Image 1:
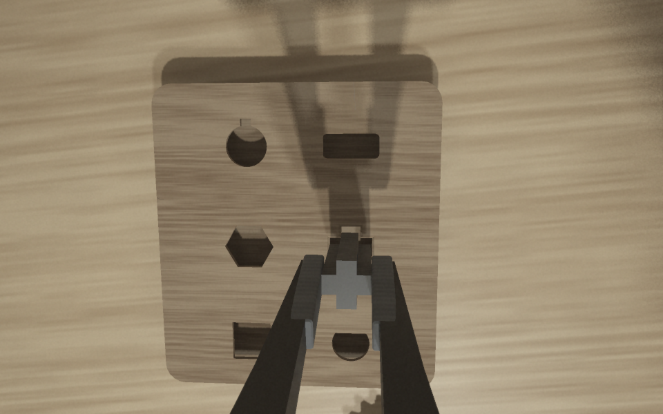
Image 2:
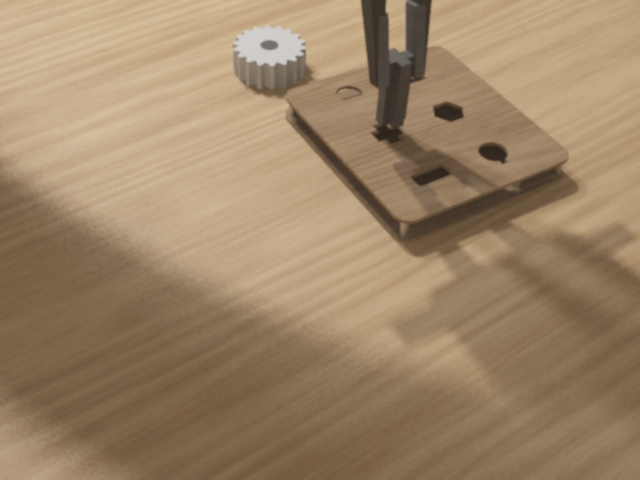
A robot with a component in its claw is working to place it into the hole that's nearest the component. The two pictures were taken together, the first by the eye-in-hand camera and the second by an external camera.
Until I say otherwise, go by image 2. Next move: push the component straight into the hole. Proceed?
Yes. It's lined up and straight, so slide it straight in.
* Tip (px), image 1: (350, 252)
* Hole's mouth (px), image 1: (350, 247)
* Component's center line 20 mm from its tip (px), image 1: (348, 266)
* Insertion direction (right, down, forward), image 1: [0.07, -0.16, 0.98]
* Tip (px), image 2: (390, 119)
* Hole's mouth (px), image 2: (388, 132)
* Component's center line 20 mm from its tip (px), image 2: (394, 89)
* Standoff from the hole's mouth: 9.3 mm
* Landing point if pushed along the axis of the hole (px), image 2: (388, 132)
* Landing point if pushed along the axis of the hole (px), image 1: (350, 246)
